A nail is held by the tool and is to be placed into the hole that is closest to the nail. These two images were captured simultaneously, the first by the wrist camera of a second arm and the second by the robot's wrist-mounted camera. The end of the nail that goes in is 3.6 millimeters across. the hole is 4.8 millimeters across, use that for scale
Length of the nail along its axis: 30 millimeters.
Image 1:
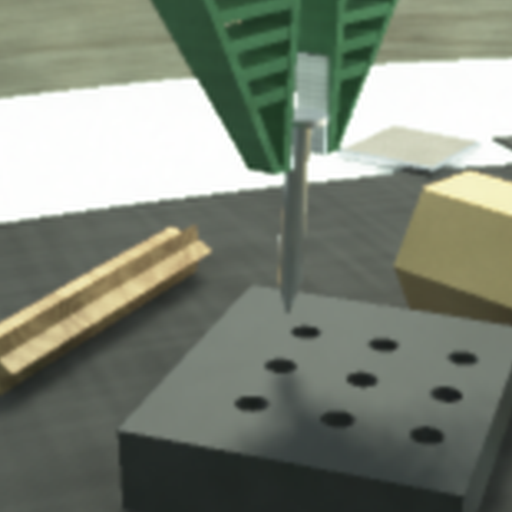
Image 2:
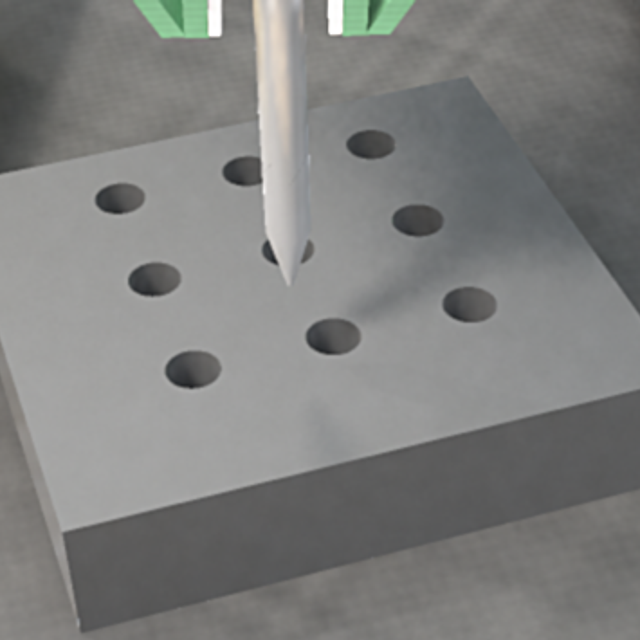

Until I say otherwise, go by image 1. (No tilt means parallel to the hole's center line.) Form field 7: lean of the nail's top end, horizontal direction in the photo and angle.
Right, 2°
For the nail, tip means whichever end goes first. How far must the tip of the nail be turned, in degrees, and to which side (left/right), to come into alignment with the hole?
2 degrees, right
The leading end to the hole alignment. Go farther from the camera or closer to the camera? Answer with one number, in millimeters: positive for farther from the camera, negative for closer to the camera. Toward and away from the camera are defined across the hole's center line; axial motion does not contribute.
-3.8
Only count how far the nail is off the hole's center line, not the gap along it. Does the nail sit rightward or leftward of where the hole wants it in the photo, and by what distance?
Rightward, 0.9 mm
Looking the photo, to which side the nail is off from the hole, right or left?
Right
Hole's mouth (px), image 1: [280, 365]
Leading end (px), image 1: [287, 312]
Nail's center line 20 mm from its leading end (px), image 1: [295, 184]
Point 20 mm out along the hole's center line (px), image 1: [283, 238]
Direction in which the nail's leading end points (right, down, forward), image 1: [-0.04, 0.84, 0.54]
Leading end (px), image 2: [290, 284]
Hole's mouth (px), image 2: [333, 336]
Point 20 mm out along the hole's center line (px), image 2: [336, 132]
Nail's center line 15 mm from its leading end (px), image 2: [283, 119]
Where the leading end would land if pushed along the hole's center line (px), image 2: [291, 349]
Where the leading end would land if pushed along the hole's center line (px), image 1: [286, 354]
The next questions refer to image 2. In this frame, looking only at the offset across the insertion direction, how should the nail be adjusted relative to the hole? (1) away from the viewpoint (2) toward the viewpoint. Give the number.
1
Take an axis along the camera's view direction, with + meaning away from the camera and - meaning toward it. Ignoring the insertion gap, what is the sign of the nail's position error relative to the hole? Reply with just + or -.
-
